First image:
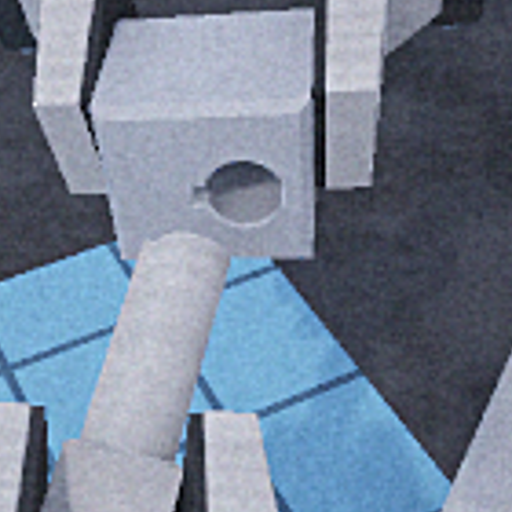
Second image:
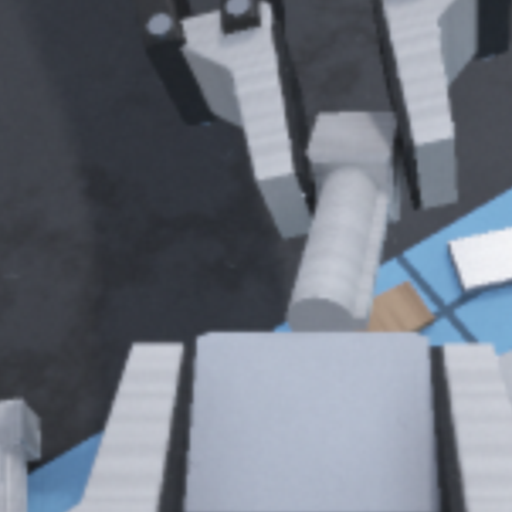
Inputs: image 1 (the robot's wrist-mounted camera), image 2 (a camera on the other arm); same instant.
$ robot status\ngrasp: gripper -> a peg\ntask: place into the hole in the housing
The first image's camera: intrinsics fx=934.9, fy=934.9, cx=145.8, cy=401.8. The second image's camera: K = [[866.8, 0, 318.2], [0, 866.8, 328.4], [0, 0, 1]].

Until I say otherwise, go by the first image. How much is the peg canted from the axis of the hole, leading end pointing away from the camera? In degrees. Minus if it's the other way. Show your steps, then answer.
Leading end at (193, 254)
30 mm back along its center line: (135, 447)
If it were straight, that would be at (165, 418)
The difference has a component of 42.5 px away from the camera
At about 4.82 px/mm, that's 42.5 / 4.82 = 8.8 mm
Its tail end leans asin(8.8 / 30) = 17° that way, so its leading end points towards the camera
Final answer: -17
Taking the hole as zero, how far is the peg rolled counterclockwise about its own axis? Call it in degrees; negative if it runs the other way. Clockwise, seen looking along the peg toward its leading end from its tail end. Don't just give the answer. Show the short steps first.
Across its leading end, its midline runs from (150, 245) to (236, 264)
Matched to the hole, that would run from (151, 249) to (236, 260)
So it's rolled about 9° clockwise
Final answer: -9
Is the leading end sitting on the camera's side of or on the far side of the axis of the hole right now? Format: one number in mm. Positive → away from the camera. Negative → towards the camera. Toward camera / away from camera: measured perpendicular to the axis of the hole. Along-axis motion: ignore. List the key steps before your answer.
The first image: leading end at (193, 254), hole at (243, 195)
The second image: leading end at (320, 322), hole at (276, 373)
Let g be the gap along the axis, d the offset away from the first image's camera, and s the offset to the right in the first image
s ≈ -5.9 mm
In the first image it looks 8.9 mm out along the axis: 0.61 g + 0.79 d + 0.03 s = 8.9
In the second image it looks 8.1 mm out along the axis: 0.91 g - 0.4 d - 0.1 s = 8.1
Solving: g = 9.9 mm, d = 3.8 mm
Final answer: 3.8
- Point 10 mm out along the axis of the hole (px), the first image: (238, 240)
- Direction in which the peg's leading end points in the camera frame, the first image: [0.27, -0.89, 0.36]
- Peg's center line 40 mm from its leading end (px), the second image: (357, 168)
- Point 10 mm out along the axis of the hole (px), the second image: (277, 313)
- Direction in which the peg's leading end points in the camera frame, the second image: [-0.17, 0.72, -0.67]
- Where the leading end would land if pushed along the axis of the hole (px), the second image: (320, 380)
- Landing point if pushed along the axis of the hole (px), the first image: (200, 210)
